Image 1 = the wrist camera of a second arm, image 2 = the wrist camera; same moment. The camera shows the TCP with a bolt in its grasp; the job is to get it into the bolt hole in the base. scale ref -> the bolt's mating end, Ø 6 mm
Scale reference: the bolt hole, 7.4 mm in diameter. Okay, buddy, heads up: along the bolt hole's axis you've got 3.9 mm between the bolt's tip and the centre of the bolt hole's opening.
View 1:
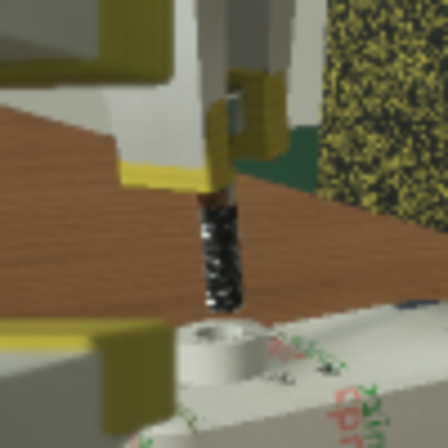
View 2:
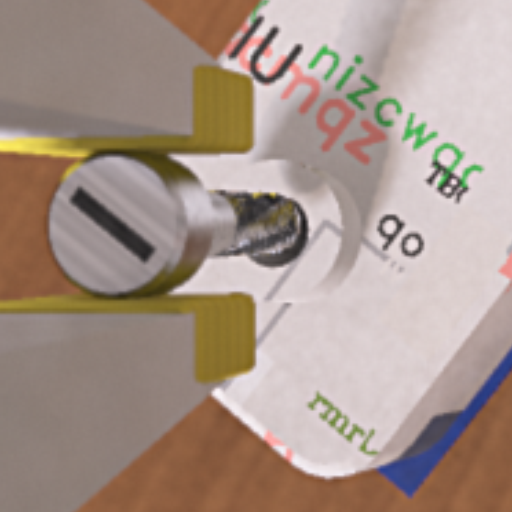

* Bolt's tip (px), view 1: (226, 308)
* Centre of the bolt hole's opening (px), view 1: (218, 332)
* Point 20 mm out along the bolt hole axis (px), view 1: (211, 207)
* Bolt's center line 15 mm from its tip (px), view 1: (218, 216)
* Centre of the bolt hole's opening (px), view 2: (273, 230)
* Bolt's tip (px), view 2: (272, 223)
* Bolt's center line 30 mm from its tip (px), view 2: (140, 224)
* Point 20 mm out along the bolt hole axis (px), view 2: (190, 215)
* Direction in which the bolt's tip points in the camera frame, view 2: [0.17, 0.02, 0.99]
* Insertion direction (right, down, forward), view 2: [0.19, 0.09, 0.98]
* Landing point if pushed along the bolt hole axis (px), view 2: (286, 225)
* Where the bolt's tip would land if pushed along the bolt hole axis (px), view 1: (227, 332)
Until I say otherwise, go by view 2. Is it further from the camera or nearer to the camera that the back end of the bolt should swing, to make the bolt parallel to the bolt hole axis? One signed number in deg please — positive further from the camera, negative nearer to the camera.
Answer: 2
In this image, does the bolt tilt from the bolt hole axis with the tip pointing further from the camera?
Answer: Yes
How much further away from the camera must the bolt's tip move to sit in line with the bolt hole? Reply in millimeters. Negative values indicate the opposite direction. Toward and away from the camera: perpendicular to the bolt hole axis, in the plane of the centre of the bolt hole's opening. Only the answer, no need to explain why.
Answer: 1
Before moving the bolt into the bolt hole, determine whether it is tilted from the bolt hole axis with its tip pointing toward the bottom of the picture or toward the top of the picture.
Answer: Up
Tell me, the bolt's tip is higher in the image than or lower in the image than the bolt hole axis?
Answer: Higher
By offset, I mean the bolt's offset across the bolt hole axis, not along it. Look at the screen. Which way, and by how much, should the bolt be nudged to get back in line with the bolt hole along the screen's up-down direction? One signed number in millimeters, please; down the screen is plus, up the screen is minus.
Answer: +1 mm
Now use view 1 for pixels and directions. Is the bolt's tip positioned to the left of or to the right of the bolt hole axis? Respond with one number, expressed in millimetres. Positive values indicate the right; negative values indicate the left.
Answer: 1
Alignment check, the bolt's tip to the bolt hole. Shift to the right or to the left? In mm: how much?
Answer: Left, 1 mm
